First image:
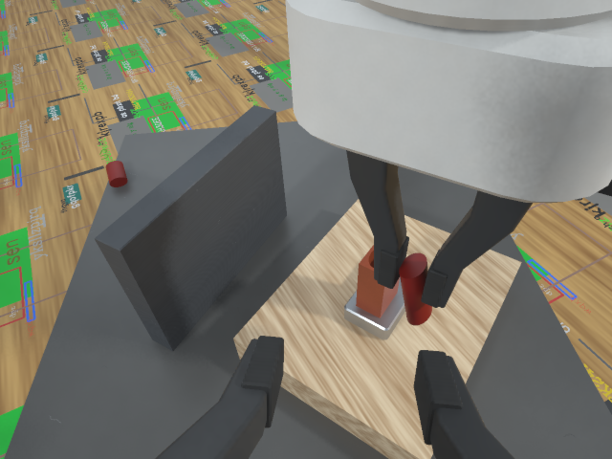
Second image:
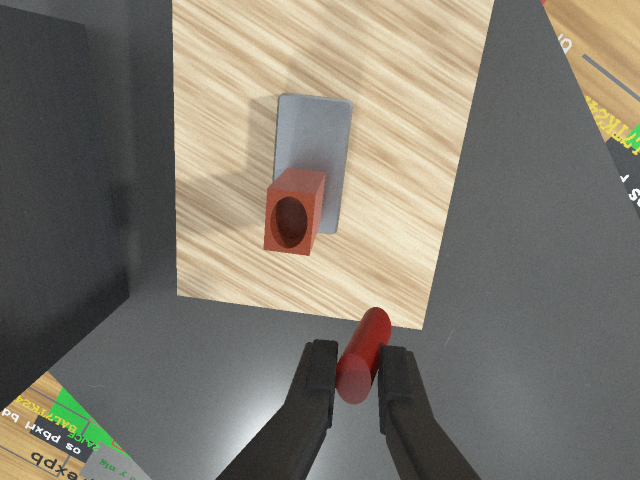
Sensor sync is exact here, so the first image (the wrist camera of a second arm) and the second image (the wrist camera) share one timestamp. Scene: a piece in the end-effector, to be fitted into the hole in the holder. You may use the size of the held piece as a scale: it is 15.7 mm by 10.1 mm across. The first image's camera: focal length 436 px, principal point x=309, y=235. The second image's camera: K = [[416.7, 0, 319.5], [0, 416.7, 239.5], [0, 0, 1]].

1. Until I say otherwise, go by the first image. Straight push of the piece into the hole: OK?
Not yet. Tilt the piece's rear end 14 degrees right and 5 degrees closer to the camera, pivoting on its tip. Roll it 4 degrees clockwise, as seen from its rear end. Move the piece 2.18 cm left and 3.74 cm farther from the camera. Then slide it straight in.
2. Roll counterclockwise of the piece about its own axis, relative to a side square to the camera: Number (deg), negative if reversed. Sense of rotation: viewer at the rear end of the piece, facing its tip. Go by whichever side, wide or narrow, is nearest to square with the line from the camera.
-27
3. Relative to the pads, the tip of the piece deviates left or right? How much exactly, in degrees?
14 degrees right
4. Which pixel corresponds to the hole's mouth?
x=382, y=256
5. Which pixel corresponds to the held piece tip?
x=419, y=312
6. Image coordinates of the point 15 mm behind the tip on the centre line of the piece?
x=416, y=288
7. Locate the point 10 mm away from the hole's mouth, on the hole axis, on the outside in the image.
x=383, y=243
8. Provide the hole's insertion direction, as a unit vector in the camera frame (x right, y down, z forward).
[0.04, 0.69, 0.72]
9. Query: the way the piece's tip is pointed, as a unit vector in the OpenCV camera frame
[0.24, 0.77, 0.59]
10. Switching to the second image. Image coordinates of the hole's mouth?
x=288, y=223
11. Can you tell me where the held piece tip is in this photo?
x=375, y=328
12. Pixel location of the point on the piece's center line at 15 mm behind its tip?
x=364, y=353
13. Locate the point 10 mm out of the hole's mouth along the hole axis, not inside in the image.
x=283, y=232
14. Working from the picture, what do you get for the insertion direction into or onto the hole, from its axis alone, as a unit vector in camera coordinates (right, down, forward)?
[0.10, -0.34, 0.94]
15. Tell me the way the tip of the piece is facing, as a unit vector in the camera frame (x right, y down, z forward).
[0.34, -0.29, 0.90]
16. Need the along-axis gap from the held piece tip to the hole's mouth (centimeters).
1.07
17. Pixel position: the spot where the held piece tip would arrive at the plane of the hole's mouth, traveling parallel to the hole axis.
x=374, y=312
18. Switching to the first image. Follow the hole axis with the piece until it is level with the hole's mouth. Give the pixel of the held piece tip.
x=416, y=325
